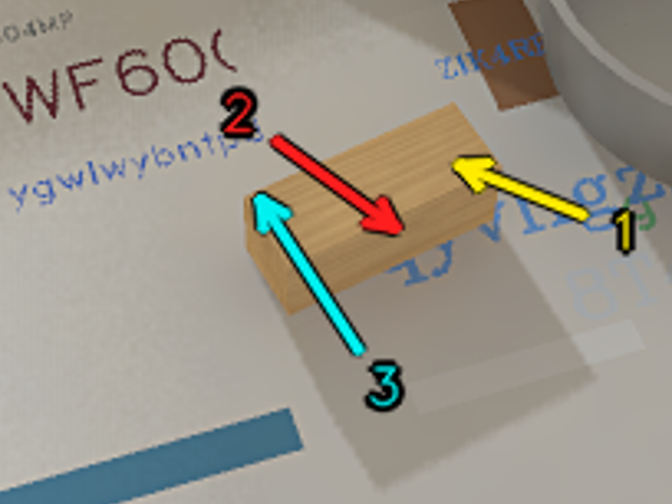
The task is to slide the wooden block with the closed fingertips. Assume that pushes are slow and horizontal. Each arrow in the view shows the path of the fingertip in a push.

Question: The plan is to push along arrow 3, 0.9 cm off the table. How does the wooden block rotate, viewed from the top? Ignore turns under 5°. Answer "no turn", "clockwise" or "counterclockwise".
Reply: clockwise
